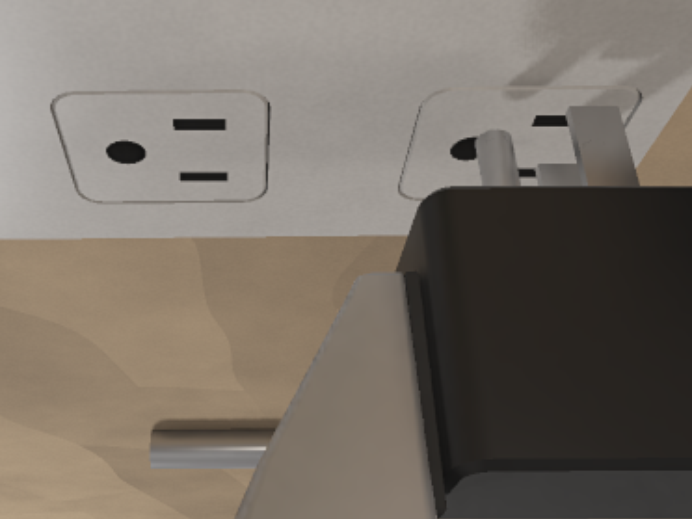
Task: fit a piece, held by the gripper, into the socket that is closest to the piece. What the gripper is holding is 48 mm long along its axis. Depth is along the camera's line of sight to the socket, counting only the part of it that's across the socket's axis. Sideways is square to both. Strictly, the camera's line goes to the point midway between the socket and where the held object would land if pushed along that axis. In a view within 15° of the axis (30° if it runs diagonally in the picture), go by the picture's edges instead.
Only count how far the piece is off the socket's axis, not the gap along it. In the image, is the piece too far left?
No
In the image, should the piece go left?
Yes
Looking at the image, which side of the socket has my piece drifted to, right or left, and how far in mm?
Right, 3.6 mm
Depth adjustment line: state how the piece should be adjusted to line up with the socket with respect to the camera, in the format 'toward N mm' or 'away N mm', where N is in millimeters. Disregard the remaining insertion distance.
away 7.1 mm
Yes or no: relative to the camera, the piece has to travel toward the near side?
No
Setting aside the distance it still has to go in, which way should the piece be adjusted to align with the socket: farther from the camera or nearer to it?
Farther
